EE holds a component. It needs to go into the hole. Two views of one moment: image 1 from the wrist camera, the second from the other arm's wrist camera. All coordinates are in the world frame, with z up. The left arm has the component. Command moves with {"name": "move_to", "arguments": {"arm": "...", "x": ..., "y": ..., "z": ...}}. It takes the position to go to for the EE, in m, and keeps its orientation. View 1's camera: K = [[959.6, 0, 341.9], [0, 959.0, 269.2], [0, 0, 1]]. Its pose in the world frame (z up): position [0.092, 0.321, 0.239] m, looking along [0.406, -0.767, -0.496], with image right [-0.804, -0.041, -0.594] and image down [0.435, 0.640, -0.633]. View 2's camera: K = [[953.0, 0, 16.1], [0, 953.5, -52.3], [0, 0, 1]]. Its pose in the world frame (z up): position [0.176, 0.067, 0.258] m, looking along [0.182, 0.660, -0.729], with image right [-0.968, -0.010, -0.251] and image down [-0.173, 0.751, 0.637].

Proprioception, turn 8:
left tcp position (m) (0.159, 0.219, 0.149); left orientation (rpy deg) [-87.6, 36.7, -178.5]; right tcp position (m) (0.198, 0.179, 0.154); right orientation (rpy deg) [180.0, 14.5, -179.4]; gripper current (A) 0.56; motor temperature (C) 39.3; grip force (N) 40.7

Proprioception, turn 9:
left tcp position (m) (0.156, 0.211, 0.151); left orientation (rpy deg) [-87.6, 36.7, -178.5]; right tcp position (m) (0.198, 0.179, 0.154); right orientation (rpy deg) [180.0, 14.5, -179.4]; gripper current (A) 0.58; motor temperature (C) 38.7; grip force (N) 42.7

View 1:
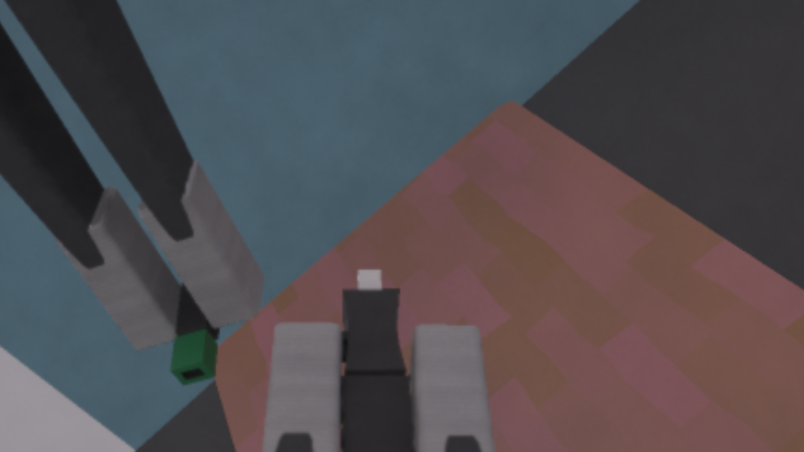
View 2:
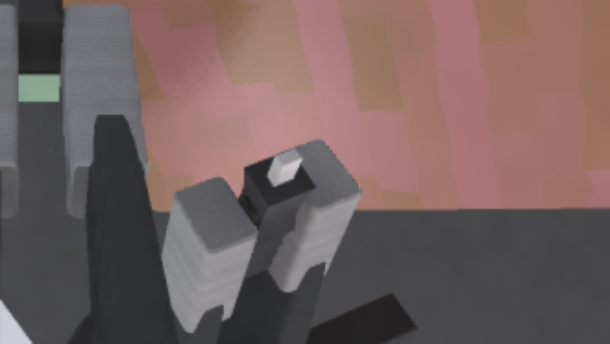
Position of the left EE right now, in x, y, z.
(0.156, 0.211, 0.151)
